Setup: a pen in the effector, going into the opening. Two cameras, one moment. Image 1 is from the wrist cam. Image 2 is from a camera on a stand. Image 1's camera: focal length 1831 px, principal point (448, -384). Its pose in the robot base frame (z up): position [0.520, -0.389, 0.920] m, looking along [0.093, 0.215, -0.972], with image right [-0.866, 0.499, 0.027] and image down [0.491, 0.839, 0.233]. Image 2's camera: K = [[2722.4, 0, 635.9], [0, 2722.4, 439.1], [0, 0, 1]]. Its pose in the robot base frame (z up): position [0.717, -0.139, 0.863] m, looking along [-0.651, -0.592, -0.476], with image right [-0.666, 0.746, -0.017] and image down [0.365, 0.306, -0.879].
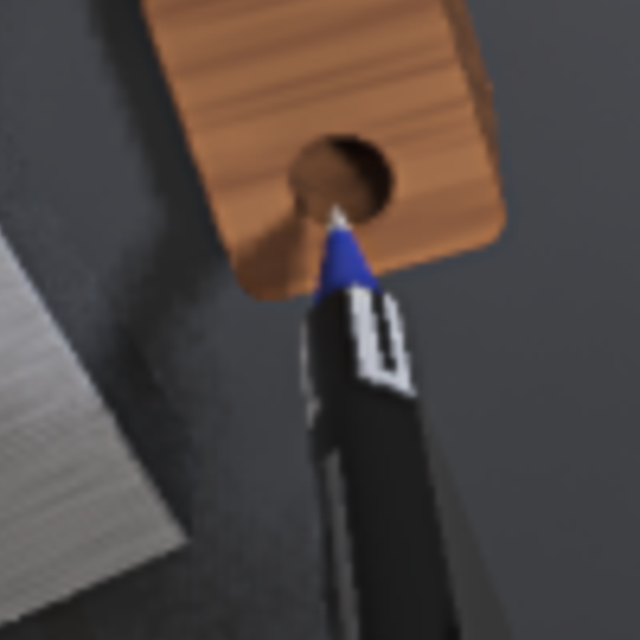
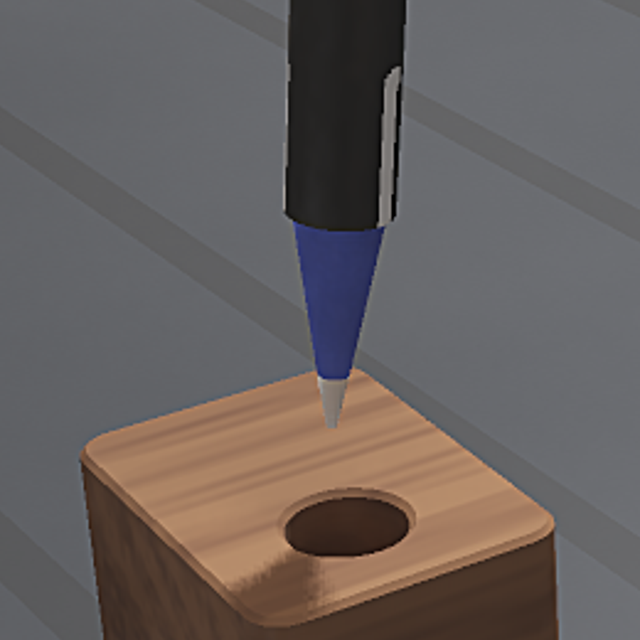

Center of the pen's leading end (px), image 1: (335, 212)
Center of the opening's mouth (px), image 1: (340, 185)
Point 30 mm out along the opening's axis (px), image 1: (331, 359)
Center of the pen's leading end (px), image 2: (331, 426)
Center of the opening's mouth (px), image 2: (346, 522)
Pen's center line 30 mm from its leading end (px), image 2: (343, 104)
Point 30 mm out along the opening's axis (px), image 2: (322, 213)
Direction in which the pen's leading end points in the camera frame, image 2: [-0.08, 0.89, 0.44]
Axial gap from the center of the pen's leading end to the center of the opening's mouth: 9 mm
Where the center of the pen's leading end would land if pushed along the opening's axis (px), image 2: (338, 511)
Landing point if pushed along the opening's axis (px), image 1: (337, 168)

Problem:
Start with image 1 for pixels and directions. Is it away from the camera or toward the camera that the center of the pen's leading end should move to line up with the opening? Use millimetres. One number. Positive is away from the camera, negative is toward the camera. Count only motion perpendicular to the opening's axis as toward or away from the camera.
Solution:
2

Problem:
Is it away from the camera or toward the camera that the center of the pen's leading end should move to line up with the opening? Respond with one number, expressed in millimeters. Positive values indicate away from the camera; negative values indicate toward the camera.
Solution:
2

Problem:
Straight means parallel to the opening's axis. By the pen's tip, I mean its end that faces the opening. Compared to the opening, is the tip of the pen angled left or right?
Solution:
Left.

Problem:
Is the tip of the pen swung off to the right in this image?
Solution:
No.

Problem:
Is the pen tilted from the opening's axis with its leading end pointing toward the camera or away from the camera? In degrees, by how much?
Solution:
Away, 1°

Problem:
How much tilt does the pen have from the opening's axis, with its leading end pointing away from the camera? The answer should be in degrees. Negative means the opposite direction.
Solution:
1

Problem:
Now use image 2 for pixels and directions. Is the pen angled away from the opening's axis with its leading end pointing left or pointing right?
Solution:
Left
